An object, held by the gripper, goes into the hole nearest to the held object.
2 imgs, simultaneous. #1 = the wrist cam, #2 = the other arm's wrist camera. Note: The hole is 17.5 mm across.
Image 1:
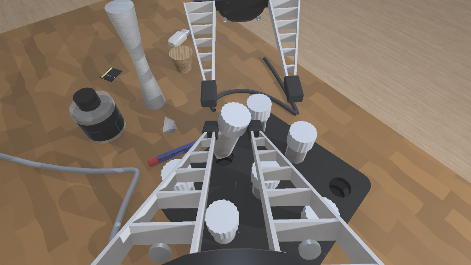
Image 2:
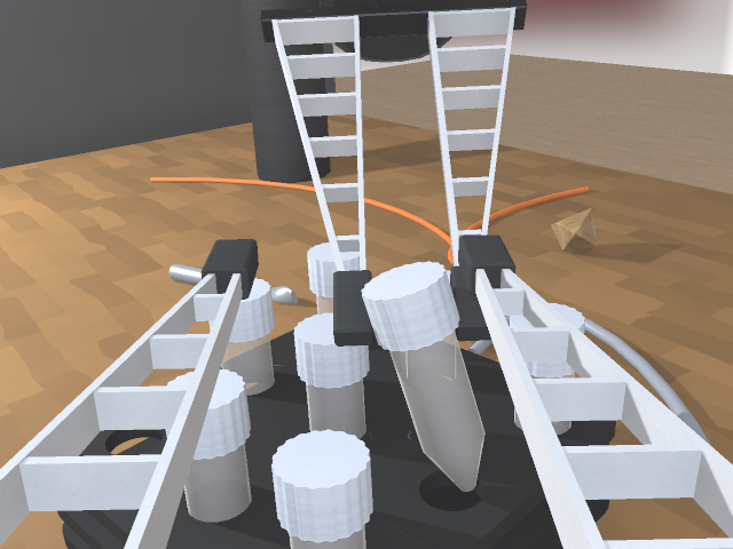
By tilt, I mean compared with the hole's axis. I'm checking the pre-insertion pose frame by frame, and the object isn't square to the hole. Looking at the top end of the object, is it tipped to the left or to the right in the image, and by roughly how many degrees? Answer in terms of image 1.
To the right, about 14°
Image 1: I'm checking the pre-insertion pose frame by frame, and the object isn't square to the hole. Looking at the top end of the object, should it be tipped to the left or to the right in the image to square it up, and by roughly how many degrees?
To the left, about 14°
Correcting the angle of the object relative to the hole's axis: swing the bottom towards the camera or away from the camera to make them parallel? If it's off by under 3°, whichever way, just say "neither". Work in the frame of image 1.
towards
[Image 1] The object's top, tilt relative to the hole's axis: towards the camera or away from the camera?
towards
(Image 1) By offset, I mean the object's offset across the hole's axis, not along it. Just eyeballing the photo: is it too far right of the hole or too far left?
It's too far left.
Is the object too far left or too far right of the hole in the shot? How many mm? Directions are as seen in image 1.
Left, 4 mm
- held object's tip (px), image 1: [218, 156]
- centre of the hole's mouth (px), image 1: [223, 157]
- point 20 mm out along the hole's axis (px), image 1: [222, 144]
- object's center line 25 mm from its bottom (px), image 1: [224, 142]
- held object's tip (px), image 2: [467, 486]
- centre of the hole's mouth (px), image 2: [451, 489]
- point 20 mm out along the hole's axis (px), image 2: [450, 426]
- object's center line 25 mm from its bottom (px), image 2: [443, 408]
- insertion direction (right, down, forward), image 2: [0.05, 0.92, 0.38]
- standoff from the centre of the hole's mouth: 1 mm
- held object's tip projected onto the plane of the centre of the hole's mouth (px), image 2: [467, 488]
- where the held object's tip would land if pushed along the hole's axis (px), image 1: [218, 157]
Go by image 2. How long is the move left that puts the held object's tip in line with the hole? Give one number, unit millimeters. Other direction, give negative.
+4
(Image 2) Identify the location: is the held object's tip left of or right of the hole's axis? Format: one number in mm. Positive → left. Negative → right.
-4
